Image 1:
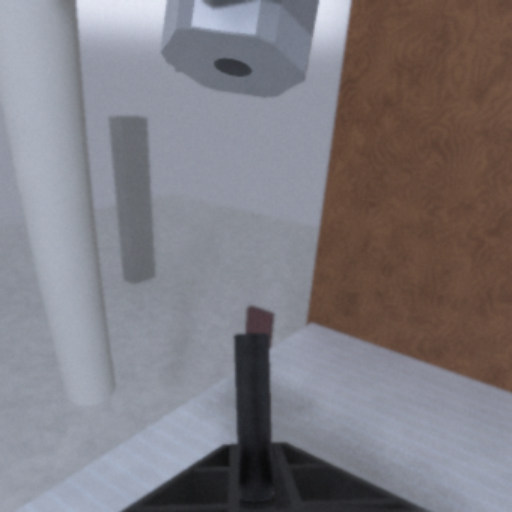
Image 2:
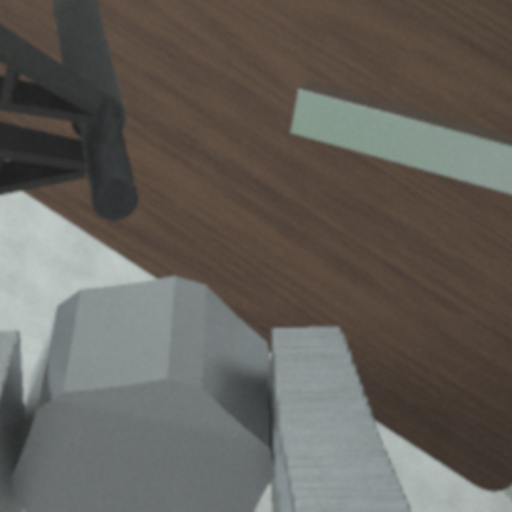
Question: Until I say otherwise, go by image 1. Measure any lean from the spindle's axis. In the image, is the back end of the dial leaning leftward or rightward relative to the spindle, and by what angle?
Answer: Rightward, 12°
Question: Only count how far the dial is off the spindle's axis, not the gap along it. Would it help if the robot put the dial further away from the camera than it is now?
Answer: Yes
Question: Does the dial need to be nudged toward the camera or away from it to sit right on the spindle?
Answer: Away from it
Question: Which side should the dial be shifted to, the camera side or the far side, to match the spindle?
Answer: The far side, 0.6 mm.
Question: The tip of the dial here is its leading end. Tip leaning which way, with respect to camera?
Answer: Away from the camera.
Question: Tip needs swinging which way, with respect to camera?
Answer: Toward the camera.
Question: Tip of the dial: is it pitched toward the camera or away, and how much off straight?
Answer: Away, 8°
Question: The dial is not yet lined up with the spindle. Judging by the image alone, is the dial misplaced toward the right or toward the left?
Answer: Toward the left
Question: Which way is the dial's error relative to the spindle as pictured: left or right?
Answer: Left
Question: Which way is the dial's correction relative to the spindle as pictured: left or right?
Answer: Right
